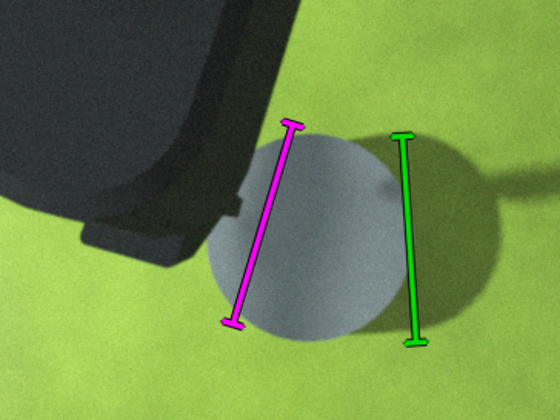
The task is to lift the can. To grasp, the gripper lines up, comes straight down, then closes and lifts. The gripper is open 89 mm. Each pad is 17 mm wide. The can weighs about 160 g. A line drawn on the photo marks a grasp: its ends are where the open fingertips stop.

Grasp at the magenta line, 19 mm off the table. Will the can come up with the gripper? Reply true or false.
true
